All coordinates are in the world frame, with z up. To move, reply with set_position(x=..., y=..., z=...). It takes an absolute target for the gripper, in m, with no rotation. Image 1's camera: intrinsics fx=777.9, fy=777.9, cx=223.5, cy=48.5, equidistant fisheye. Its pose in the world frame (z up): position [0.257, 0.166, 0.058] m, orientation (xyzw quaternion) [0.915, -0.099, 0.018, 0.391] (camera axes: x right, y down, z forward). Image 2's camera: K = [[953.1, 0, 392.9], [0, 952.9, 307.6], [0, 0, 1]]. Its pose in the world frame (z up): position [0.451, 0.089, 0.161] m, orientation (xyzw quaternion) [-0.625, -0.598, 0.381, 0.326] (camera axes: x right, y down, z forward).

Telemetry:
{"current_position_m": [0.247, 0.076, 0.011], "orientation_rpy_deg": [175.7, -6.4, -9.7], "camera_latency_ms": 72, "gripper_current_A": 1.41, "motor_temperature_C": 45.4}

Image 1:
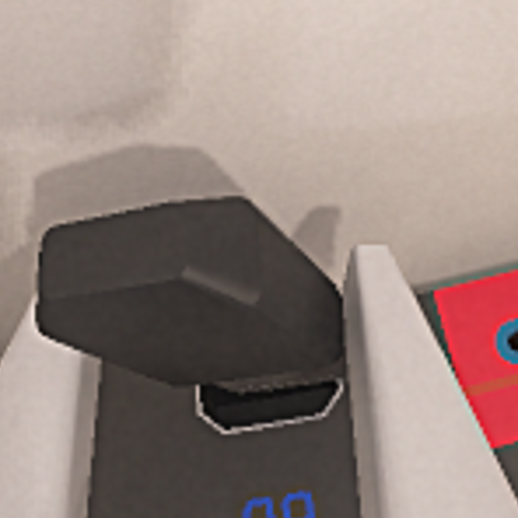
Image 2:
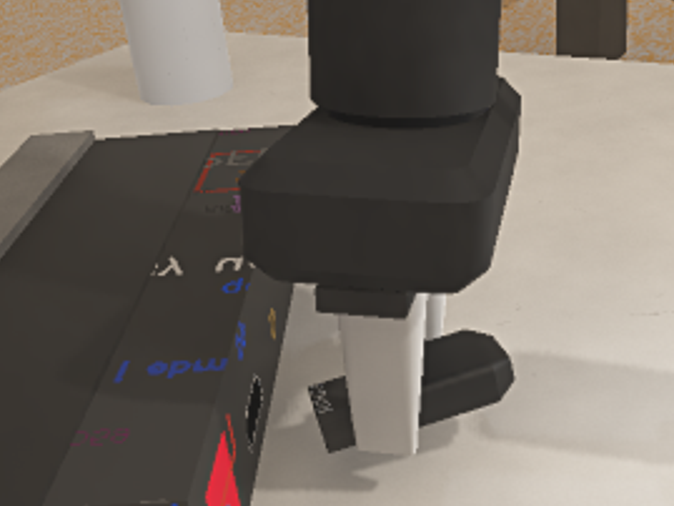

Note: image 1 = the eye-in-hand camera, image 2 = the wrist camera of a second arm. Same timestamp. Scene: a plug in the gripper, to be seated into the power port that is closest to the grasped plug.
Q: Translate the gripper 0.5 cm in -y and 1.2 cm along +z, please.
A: set_position(x=0.247, y=0.071, z=0.023)
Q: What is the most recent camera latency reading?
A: 72 ms
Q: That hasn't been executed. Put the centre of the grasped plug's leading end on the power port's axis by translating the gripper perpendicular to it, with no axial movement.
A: set_position(x=0.242, y=0.076, z=0.011)
